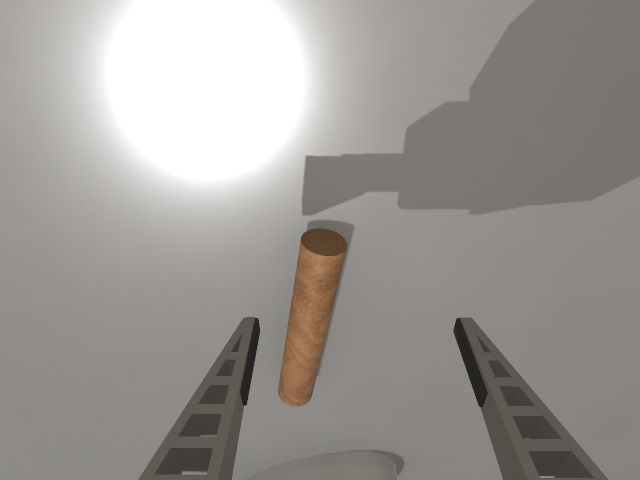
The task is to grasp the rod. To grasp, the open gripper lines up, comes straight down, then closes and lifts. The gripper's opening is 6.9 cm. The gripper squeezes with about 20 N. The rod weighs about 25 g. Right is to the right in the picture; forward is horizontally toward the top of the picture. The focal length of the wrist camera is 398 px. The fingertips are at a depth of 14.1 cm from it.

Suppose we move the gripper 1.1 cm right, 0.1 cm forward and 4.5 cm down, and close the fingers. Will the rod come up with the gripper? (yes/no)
no
